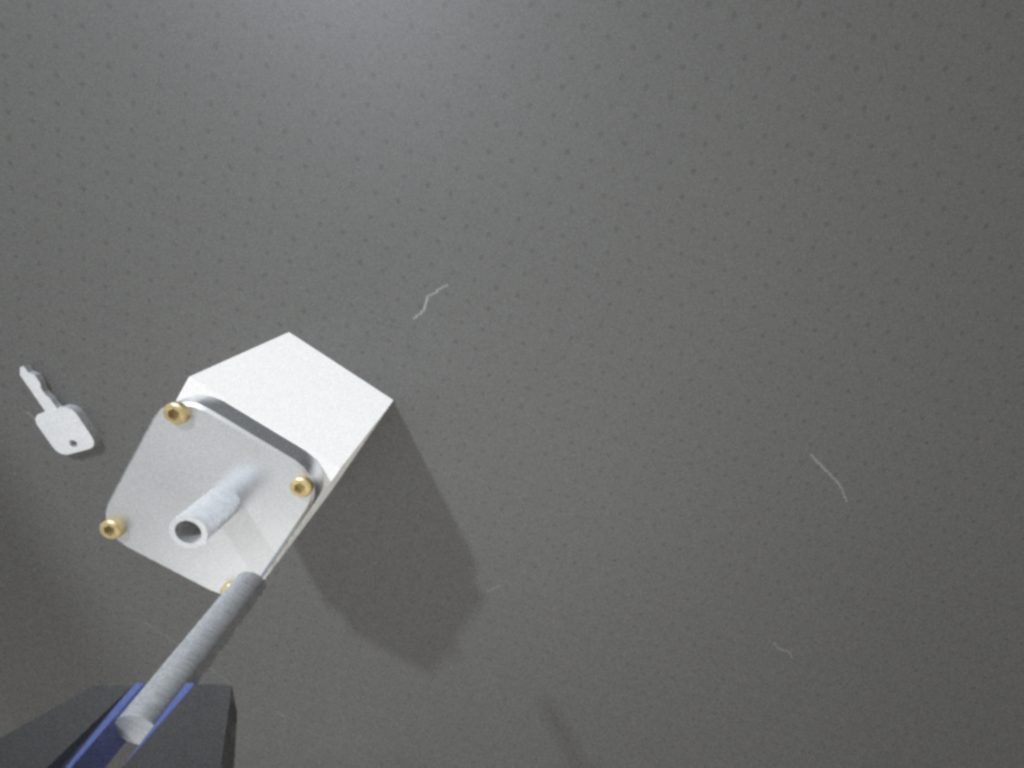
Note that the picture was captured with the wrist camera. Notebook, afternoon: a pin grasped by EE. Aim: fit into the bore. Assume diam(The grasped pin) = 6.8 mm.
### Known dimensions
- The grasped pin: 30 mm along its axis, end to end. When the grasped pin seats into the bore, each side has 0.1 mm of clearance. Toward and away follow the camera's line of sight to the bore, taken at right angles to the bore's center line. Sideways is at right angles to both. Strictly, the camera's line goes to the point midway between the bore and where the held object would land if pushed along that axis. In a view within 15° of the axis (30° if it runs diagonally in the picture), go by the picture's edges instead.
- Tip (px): (250, 583)
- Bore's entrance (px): (188, 532)
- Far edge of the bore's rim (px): (180, 540)
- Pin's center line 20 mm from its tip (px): (183, 669)
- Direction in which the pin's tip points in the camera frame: [0.03, -0.33, 0.94]
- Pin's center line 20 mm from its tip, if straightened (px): (187, 664)
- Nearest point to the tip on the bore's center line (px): (115, 593)
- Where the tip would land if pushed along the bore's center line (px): (298, 523)
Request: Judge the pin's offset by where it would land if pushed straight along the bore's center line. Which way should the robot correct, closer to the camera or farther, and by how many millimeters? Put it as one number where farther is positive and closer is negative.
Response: +23.2 mm
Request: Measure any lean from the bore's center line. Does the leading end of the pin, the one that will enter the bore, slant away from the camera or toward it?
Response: toward
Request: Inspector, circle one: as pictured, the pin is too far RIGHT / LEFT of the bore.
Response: Right
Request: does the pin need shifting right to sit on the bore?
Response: no
